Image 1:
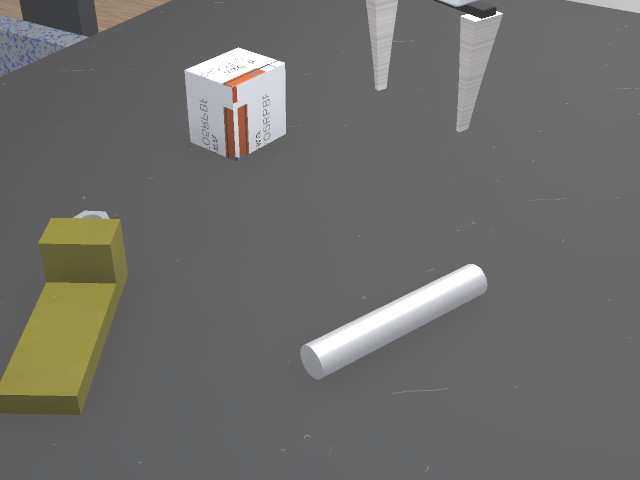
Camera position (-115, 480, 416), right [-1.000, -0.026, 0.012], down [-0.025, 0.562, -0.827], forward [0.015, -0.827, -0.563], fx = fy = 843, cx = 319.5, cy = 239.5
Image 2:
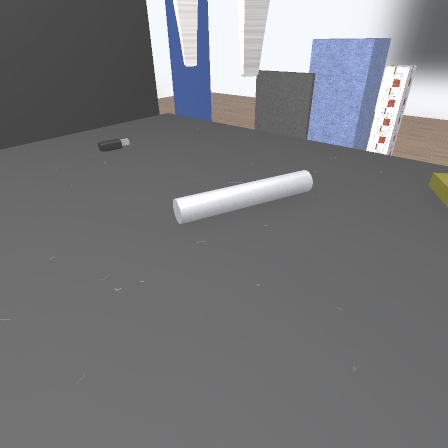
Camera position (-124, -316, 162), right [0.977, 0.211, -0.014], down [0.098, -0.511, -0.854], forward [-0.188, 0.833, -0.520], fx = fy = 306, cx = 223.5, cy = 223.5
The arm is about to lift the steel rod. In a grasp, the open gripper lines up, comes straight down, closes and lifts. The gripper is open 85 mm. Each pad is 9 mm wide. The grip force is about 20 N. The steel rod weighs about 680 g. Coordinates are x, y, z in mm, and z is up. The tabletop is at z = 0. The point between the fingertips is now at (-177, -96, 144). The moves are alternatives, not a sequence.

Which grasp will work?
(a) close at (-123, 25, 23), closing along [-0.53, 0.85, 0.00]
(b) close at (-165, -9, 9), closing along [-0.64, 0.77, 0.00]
(b)

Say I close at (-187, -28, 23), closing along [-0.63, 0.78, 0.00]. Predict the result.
It slips out of the fingers as they lift.

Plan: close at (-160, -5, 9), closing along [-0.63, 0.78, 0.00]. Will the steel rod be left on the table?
No.

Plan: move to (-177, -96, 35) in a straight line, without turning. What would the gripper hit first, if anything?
Nothing
